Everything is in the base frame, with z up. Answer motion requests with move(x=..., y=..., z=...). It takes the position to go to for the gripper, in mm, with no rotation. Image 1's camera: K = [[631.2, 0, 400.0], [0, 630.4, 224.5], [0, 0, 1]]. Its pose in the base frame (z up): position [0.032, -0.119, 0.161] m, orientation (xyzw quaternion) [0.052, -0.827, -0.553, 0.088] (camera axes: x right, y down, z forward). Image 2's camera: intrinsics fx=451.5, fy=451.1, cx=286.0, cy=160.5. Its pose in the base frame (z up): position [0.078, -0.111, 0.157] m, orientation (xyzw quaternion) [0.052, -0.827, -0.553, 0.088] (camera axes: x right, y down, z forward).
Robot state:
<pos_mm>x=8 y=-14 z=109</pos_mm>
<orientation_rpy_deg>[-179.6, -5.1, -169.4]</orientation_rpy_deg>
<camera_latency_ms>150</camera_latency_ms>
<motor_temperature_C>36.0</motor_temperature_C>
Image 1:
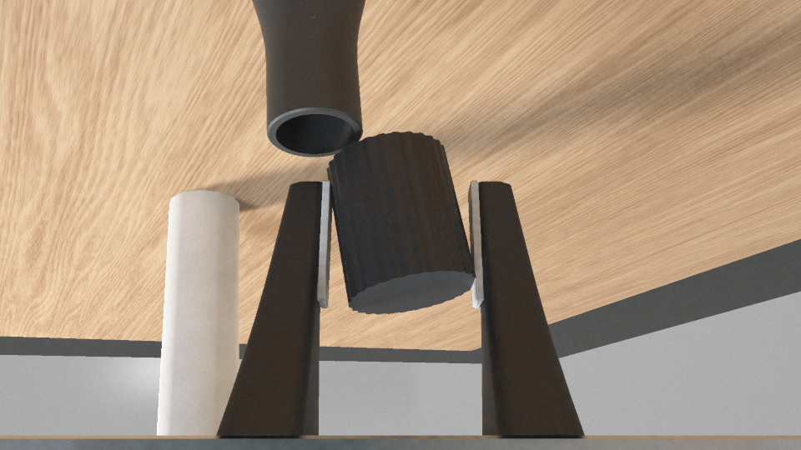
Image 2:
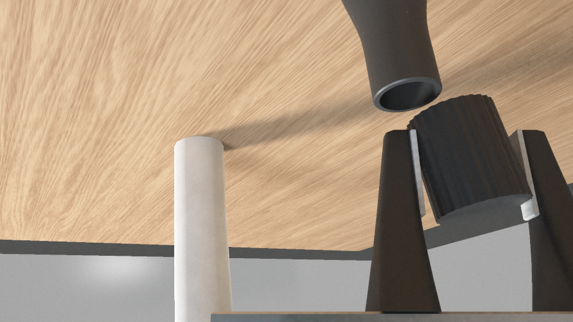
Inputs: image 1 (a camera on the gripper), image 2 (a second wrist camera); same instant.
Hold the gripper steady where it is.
move(x=8, y=-14, z=109)
